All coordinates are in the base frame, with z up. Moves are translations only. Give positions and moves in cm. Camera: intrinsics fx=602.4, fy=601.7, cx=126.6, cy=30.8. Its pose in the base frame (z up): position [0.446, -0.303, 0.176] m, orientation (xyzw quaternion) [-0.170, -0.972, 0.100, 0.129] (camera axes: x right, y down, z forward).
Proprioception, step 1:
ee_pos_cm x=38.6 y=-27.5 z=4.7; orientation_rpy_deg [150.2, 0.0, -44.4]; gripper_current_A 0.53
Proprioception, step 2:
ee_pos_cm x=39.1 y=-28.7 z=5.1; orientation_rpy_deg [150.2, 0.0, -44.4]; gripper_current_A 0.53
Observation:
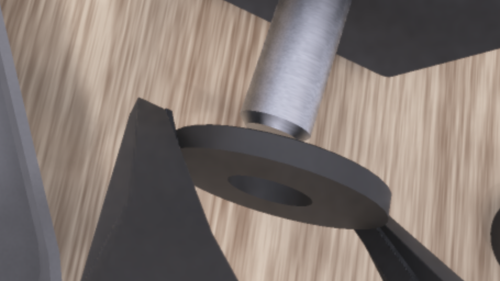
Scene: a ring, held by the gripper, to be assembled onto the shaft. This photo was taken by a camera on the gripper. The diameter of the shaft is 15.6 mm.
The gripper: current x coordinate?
39.1 cm
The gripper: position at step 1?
x=38.6 y=-27.5 z=4.7
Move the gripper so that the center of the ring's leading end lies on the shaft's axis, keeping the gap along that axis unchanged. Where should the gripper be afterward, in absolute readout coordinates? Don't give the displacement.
x=39.1 y=-28.7 z=4.5
